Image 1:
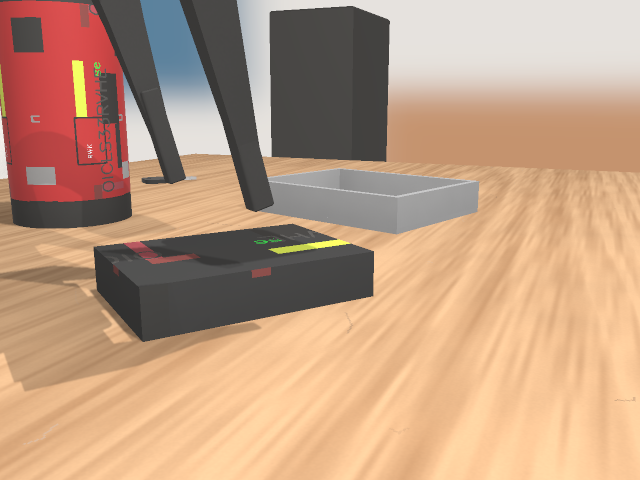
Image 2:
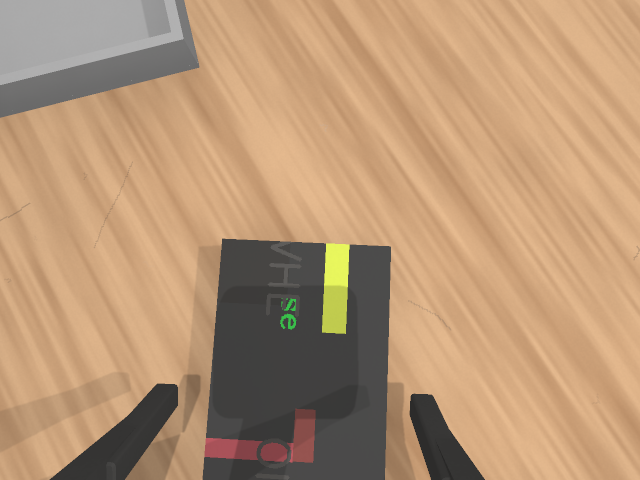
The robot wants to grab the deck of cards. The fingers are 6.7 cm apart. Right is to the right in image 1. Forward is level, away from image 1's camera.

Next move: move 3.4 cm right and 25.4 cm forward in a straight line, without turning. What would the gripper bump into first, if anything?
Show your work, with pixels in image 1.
Path of the gripper's tip: [212, 192] to [314, 143]
Height above the table: 3.8 cm to 3.8 cm
Nothing is in the way.
Answer: Nothing
